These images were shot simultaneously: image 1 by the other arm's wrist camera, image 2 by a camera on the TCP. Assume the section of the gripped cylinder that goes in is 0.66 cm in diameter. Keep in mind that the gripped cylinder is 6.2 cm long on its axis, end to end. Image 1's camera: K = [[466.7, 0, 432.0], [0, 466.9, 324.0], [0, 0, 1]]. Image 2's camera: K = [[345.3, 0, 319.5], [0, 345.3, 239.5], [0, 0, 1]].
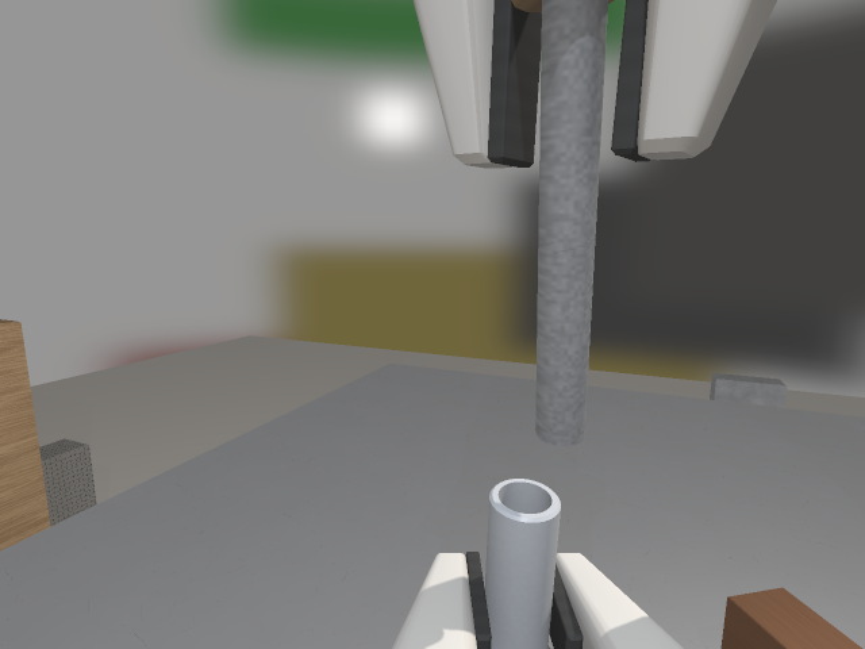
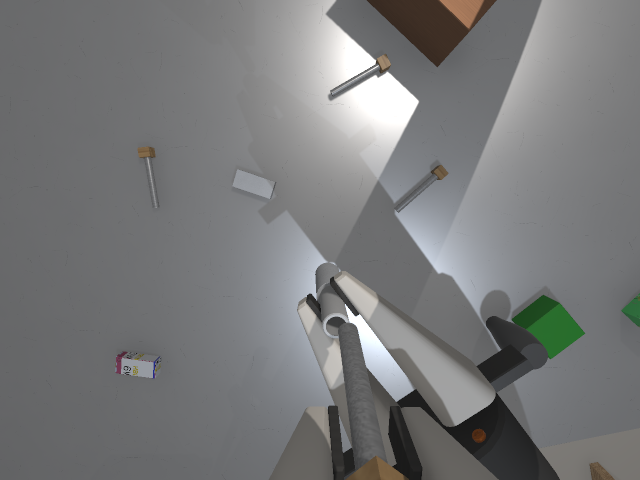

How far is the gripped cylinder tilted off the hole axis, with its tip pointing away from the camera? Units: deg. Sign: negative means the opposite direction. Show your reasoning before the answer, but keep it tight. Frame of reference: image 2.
If it were straight, the gripped cylinder would be seen about 28° from end-on
It's seen about 34° from end-on
Its tail end leans 34 - 28 = 6° further from the camera, so its tip points nearer to the camera
So: -6
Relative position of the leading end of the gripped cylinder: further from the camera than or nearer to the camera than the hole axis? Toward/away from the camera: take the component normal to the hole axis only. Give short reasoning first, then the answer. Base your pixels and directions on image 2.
Image 2: tip at (347, 331), hole at (336, 326)
Image 1: tip at (559, 432), hole at (524, 497)
Let g be the gap along the axis, d the offset away from image 2's camera, and s the offset to the right in image 2
s ≈ 3.6 mm
In image 2 it looks 2.2 mm out along the axis: 0.45 g + 0.89 d - 0.03 s = 2.2
In image 1 it looks 9.0 mm out along the axis: 0.83 g - 0.54 d - 0.13 s = 9.0
Solving: g = 9.9 mm, d = -2.4 mm
So: Nearer
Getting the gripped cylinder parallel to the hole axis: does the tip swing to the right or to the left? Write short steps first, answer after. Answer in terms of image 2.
Tip at (347, 331)
30 mm back along its center line: (359, 399)
If it were straight, that would be at (361, 388)
The difference has a component of 3.5 px to the left
At about 4.06 px/mm, that's 3.5 / 4.06 = 0.9 mm
Its tail end leans asin(0.9 / 30) = 2° that way, so its tip points to the right
So: Left
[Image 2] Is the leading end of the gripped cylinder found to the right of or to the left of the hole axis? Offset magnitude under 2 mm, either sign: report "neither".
Right
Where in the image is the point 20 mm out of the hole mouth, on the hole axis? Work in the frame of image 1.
(534, 364)
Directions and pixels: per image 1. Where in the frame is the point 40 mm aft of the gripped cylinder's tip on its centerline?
(570, 118)
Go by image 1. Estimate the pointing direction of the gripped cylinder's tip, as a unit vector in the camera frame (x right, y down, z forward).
[0.06, 0.94, 0.32]
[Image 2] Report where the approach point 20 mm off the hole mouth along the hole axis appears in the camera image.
(341, 356)
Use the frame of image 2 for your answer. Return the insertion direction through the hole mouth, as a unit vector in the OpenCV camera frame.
[-0.03, -0.21, 0.98]
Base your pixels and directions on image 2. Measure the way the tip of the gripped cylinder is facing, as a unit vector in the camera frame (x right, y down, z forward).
[-0.02, -0.31, 0.95]
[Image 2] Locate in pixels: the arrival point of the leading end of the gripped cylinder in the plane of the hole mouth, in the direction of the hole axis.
(344, 318)
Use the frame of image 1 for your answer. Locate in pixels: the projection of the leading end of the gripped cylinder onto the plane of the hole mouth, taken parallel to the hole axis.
(554, 495)
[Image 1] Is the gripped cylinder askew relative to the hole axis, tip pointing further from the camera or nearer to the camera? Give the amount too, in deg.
Further, 5°
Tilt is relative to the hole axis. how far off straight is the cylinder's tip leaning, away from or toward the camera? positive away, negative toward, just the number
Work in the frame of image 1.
+5°
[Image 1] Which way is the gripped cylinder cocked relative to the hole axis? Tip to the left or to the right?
Right
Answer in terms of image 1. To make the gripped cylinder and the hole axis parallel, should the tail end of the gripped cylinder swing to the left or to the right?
Right
